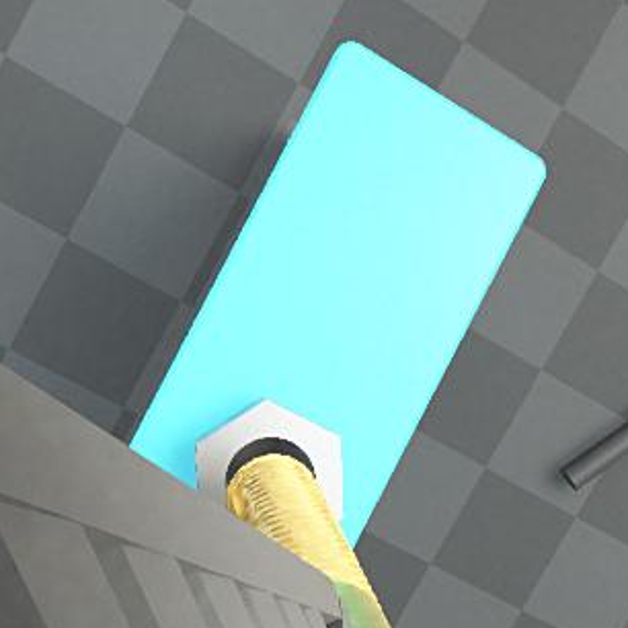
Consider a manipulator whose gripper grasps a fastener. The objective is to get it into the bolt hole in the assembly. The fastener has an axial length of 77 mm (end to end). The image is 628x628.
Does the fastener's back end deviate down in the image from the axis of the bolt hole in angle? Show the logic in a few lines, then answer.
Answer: Tip at x=273, y=499
10 mm back along its center line: x=281, y=526
If it were straight, that would be at x=280, y=514
The difference has a component of 11.9 px down in the image
At about 8.66 px/mm, that's 11.9 / 8.66 = 1.4 mm
Its back end leans asin(1.4 / 10) = 8° that way, so its tip points up in the image
Final answer: yes
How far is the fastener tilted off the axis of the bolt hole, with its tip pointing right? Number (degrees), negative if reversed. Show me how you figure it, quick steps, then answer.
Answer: Tip at x=273, y=499
10 mm back along its center line: x=281, y=526
If it were straight, that would be at x=280, y=514
The difference has a component of 1.0 px right
At about 8.82 px/mm, that's 1.0 / 8.82 = 0.1 mm
Its back end leans asin(0.1 / 10) = 1° that way, so its tip points left
Final answer: -1
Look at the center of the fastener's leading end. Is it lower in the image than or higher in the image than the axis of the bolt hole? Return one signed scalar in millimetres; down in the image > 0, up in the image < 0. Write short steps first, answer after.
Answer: Tip at x=273, y=499, bolt hole at x=270, y=481
Gap along the axis ≈ 11.7 mm
Pushed straight in, it lands at x=265, y=484
Its miss has a component of 2.7 px down in the image
Scale that way ≈ 7.28 px/mm
Offset = 2.7 / 7.28 = 0.4 mm
Final answer: 0.4
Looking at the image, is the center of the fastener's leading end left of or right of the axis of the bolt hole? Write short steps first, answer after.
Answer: Tip at x=273, y=499, bolt hole at x=270, y=481
Gap along the axis ≈ 11.7 mm
Pushed straight in, it lands at x=265, y=484
Its miss has a component of 5.5 px left
Scale that way ≈ 7.41 px/mm
Offset = 5.5 / 7.41 = 0.7 mm
Final answer: left
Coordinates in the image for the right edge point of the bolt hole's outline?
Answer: x=316, y=480
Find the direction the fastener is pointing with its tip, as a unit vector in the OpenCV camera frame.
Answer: [-0.23, -0.24, 0.94]
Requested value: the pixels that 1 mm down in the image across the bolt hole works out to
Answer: 7.3
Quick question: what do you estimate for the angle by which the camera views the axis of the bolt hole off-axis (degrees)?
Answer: 10°
